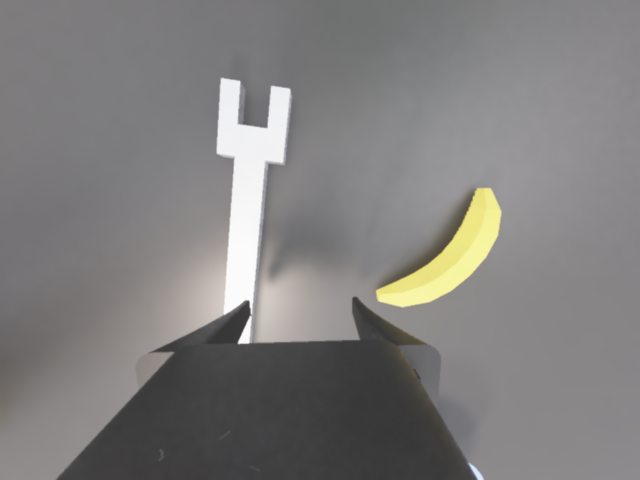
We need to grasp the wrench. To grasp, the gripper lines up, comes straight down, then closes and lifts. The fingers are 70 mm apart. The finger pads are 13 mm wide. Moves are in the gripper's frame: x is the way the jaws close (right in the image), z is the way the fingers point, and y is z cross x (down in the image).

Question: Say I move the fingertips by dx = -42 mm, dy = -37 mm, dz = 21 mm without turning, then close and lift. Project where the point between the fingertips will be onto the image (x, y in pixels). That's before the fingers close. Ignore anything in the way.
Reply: [245, 248]

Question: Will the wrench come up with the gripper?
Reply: Yes

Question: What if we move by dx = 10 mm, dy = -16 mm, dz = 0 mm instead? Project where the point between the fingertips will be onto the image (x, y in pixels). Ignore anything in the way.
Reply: [315, 284]
